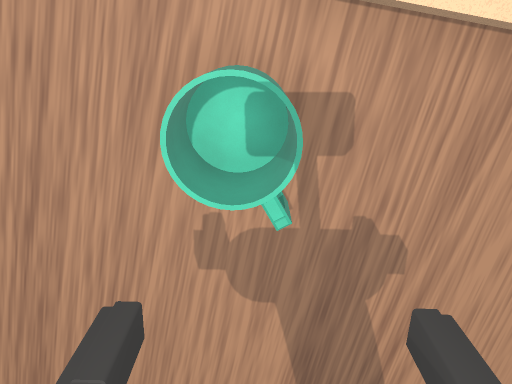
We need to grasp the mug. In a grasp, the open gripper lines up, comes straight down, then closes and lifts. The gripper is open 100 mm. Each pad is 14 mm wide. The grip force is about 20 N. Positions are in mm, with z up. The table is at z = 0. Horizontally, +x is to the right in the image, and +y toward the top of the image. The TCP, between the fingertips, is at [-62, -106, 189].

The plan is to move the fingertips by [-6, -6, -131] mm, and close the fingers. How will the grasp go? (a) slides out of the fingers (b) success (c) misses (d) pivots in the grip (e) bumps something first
b

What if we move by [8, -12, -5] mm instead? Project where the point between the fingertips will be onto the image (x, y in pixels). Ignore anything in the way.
[294, 340]

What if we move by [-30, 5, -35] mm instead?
[208, 264]

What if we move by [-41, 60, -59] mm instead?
[186, 135]

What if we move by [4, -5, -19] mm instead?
[282, 305]

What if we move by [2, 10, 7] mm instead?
[282, 312]

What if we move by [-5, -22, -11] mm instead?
[261, 348]

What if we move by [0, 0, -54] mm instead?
[271, 254]
